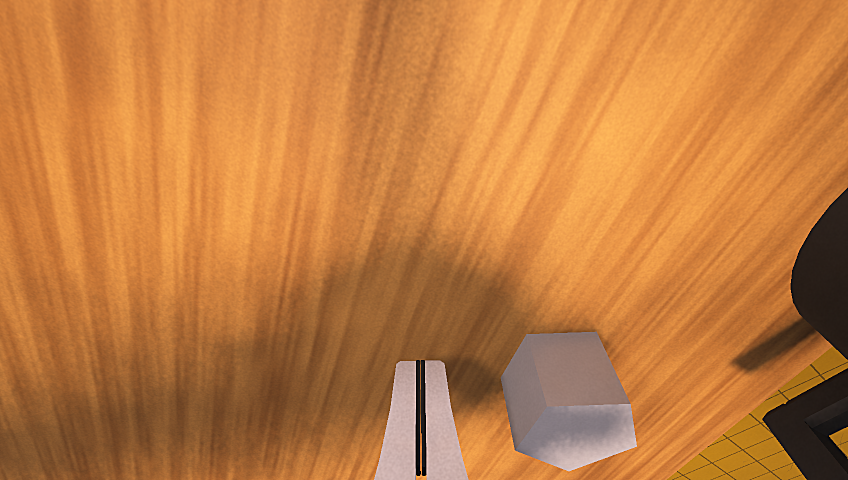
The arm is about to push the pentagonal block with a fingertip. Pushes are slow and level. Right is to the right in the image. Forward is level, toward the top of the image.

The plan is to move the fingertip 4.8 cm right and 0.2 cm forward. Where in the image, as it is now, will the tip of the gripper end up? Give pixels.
(579, 359)

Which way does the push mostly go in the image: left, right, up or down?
right

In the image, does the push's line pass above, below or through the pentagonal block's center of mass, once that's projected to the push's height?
Above it

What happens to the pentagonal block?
It slides, and turns clockwise by about 50° (seen from above).

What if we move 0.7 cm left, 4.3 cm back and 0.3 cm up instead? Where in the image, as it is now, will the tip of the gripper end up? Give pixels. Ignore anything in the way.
(402, 453)

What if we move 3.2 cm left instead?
(314, 365)

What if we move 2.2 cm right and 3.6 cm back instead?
(484, 432)
